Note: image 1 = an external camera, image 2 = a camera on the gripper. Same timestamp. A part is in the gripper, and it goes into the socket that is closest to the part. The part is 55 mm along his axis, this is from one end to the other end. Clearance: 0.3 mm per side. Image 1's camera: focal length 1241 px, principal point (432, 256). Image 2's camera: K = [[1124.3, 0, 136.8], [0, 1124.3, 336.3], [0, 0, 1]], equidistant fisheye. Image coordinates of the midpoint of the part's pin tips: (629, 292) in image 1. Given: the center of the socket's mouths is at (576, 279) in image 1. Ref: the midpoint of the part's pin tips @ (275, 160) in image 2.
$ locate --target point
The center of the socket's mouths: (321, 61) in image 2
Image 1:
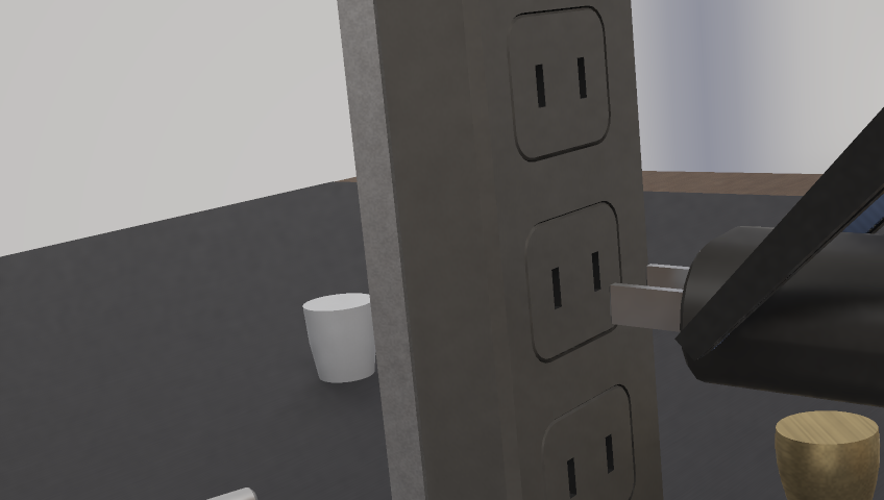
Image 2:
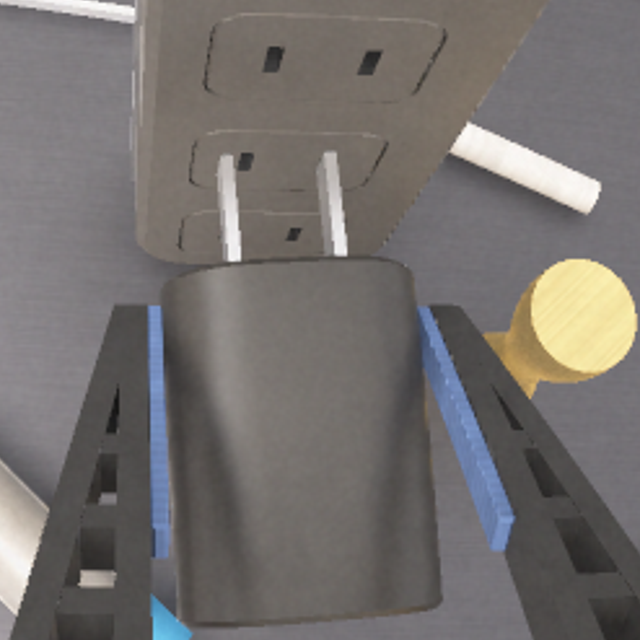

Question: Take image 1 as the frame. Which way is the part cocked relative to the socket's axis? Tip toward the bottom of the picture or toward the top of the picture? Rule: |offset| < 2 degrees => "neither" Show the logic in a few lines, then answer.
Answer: Tip at (629, 292)
30 mm back along its center line: (814, 311)
If it were straight, that would be at (810, 306)
The difference has a component of 4.6 px toward the bottom of the picture
At about 6.84 px/mm, that's 4.6 / 6.84 = 0.7 mm
Its tail end leans asin(0.7 / 30) = 1° that way, so its tip points toward the top of the picture
=> neither
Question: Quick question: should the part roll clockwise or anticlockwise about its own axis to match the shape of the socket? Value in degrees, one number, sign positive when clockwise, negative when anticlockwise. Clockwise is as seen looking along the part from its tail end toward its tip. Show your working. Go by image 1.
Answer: Across its tip, its midline runs from (628, 274) to (630, 311)
Matched to the socket, that would run from (629, 273) to (630, 311)
So it's rolled about 1° anticlockwise
=> 1
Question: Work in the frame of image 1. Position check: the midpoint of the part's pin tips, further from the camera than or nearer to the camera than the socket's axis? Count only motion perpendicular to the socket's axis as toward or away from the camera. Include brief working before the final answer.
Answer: Image 1: tip at (629, 292), socket at (576, 279)
Image 2: tip at (275, 160), socket at (321, 61)
Let g be the gap along the axis, d the offset away from image 1's camera, and s the offset downward in image 1
s ≈ 1.6 mm
In image 1 it looks 8.5 mm out along the axis: 0.85 g + 0.53 d = 8.5
In image 2 it looks -6.6 mm across the axis (right is positive): 0.89 d - 0.45 s = -6.6
Solving: g = 14.1 mm, d = -6.6 mm
=> Nearer
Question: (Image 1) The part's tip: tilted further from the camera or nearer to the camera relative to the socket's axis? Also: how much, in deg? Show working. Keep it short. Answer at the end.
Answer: If it were straight, the part would be seen about 60° from end-on
It's seen about 64° from end-on
Its tail end leans 64 - 60 = 4° further from the camera, so its tip points nearer to the camera
=> 4 degrees nearer
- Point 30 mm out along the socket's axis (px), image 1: (739, 291)
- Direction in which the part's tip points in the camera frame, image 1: [-0.81, -0.07, 0.58]
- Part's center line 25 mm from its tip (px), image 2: (293, 358)
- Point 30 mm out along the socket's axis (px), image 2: (335, 282)
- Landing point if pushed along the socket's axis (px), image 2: (270, 58)
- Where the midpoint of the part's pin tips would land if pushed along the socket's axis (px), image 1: (555, 287)
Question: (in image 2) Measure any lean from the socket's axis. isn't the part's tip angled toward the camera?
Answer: yes
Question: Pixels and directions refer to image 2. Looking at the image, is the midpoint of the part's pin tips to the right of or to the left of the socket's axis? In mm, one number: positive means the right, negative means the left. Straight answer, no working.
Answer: -6.6
